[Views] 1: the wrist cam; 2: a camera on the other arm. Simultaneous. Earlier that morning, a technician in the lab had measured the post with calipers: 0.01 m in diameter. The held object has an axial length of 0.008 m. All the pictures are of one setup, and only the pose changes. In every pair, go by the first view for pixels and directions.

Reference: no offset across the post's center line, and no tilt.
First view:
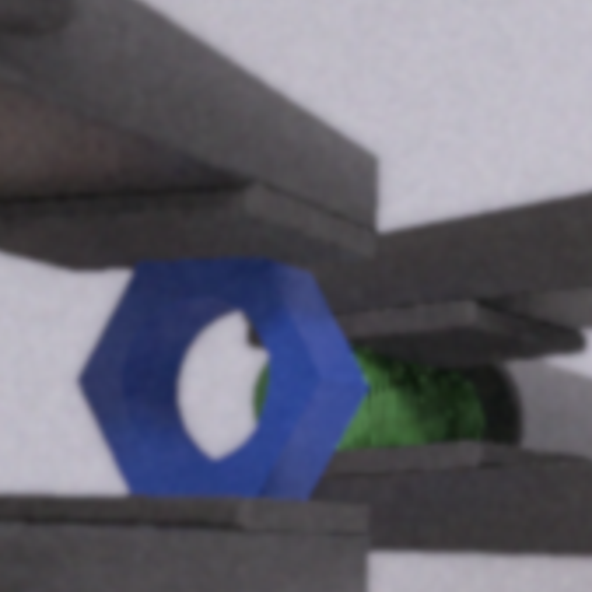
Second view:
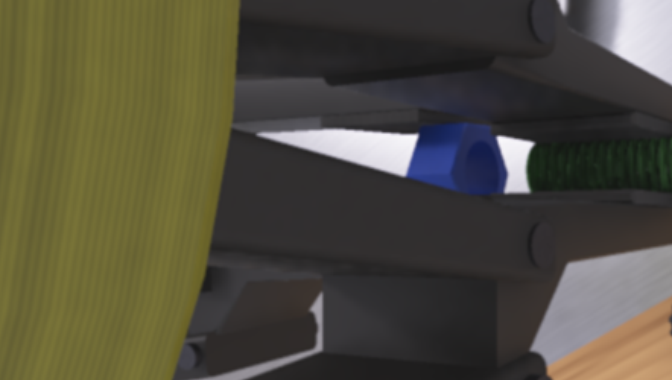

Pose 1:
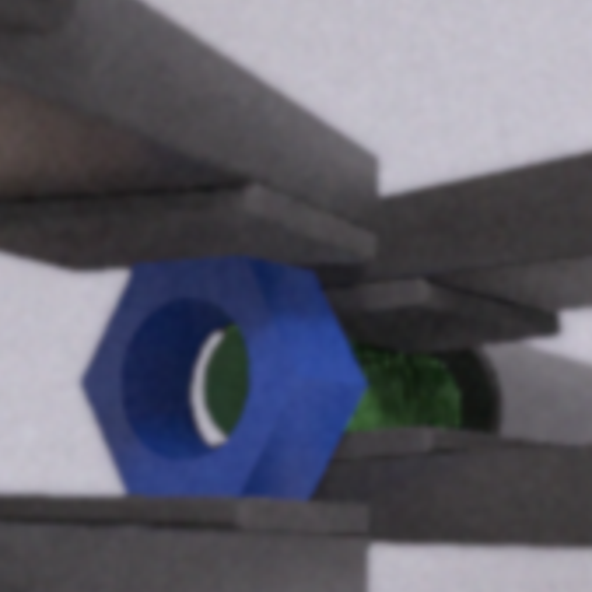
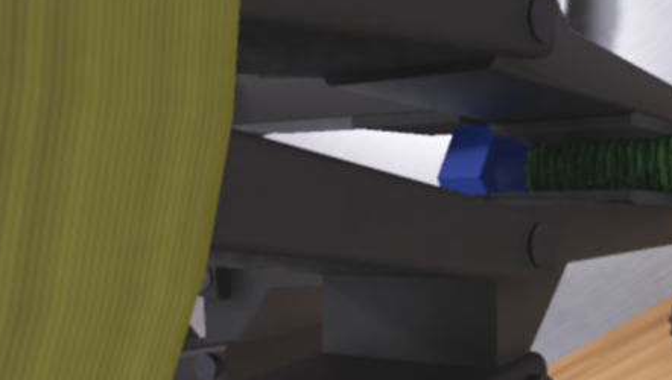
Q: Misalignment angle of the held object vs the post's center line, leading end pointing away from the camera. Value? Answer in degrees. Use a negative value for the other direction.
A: -7.2
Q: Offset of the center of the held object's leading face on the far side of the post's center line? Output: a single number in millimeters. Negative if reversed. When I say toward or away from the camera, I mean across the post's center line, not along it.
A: -2
